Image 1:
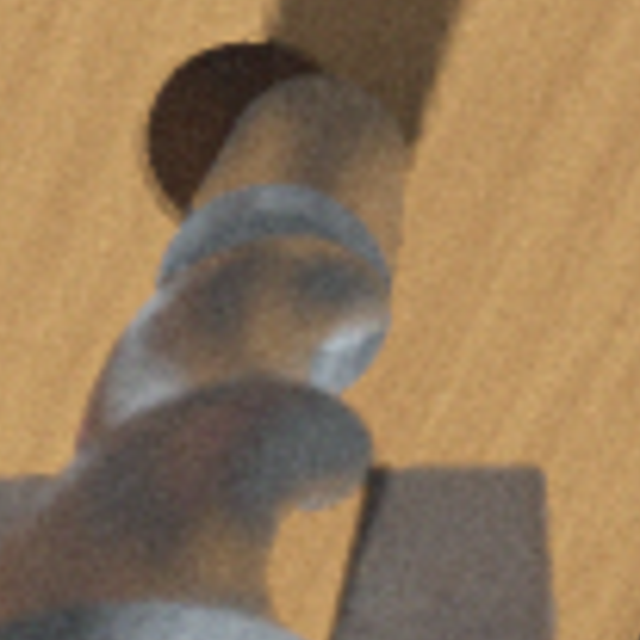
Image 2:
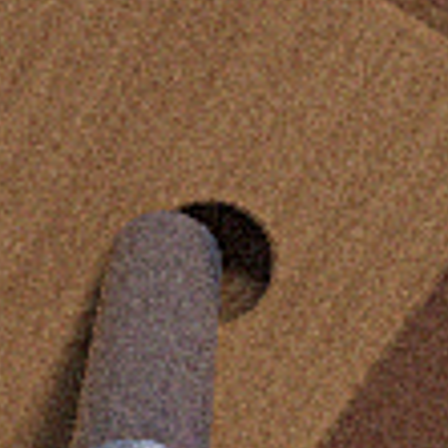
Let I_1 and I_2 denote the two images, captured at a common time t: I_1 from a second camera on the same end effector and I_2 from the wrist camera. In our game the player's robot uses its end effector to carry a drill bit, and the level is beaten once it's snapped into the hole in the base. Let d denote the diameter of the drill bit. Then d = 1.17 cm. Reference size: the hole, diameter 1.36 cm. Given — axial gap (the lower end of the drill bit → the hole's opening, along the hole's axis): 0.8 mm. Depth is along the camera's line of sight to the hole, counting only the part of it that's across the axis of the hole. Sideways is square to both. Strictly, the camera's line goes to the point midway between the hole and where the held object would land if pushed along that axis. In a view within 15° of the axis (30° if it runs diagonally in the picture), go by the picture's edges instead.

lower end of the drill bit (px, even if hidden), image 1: [318, 161]
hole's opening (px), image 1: [248, 144]
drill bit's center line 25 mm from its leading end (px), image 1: [297, 226]
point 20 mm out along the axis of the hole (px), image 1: [201, 228]
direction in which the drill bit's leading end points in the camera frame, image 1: [-0.08, -0.15, 0.99]
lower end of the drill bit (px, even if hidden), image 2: [165, 258]
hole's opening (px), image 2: [208, 267]
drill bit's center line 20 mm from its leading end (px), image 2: [153, 348]
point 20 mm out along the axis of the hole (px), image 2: [218, 338]
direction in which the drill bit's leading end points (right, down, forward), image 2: [0.08, -0.48, 0.87]
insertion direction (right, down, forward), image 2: [0.00, -0.39, 0.92]
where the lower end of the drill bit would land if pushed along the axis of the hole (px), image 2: [164, 256]
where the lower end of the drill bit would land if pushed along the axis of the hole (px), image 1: [319, 158]
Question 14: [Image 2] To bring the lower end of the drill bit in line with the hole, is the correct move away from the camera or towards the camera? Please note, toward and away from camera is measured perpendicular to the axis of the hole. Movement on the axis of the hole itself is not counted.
away
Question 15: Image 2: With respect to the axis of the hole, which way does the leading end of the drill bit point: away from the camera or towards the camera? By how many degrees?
5° towards
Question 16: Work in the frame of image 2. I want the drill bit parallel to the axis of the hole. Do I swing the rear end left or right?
right
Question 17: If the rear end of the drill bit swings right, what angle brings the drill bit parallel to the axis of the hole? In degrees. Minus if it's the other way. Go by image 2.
5
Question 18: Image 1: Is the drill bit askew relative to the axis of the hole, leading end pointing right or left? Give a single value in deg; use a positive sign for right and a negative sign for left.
-1
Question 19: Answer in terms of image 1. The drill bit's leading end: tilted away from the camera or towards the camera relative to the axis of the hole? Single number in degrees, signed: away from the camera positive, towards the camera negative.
7
